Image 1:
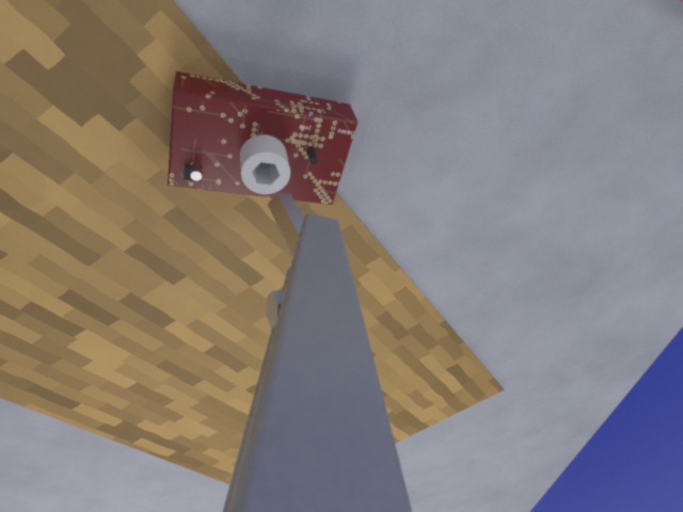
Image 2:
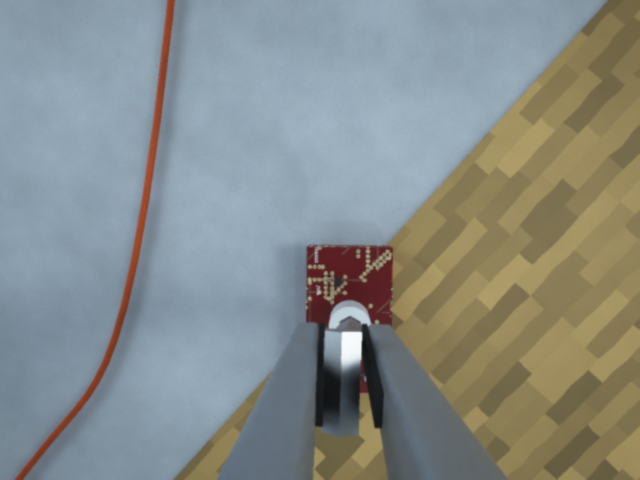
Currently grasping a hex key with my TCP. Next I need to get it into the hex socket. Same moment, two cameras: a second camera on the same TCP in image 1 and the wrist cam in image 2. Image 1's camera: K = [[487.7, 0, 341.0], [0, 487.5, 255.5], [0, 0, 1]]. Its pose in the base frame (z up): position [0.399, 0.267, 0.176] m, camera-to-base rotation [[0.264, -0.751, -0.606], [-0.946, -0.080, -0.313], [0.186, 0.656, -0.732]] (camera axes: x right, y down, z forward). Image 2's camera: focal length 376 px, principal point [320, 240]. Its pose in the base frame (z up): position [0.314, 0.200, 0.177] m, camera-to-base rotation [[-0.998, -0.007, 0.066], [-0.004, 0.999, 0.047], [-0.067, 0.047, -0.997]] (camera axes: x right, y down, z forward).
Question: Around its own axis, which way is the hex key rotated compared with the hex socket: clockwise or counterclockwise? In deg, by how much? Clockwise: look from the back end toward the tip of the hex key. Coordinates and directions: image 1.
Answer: Clockwise, 1°

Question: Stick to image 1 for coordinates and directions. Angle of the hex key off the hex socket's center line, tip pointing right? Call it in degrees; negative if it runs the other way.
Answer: -11

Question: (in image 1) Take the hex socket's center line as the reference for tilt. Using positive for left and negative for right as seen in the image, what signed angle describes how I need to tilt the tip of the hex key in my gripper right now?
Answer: -11°

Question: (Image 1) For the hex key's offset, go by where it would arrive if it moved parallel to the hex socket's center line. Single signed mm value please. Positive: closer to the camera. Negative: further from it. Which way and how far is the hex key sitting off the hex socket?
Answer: -1.1

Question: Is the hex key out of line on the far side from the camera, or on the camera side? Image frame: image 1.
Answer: On the far side from the camera, 1.1 mm.
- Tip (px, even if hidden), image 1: [280, 203]
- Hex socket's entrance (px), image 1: [266, 173]
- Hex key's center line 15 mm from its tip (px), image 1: [295, 230]
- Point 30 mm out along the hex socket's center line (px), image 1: [273, 226]
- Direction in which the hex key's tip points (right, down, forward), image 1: [-0.37, -0.62, 0.69]
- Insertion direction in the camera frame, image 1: [-0.19, -0.66, 0.73]
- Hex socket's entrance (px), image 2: [350, 327]
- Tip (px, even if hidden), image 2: [350, 331]
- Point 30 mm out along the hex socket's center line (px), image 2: [351, 354]
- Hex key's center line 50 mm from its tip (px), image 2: [342, 353]
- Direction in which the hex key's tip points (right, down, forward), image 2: [0.12, 0.14, 0.98]
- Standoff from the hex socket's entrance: 16.9 mm
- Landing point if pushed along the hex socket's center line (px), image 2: [350, 318]
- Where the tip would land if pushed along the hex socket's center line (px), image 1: [276, 175]
